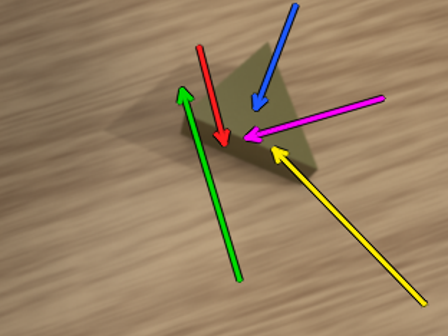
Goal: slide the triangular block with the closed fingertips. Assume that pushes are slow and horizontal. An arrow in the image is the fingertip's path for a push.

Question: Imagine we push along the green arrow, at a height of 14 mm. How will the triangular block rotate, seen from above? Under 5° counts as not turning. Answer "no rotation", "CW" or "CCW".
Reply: CW
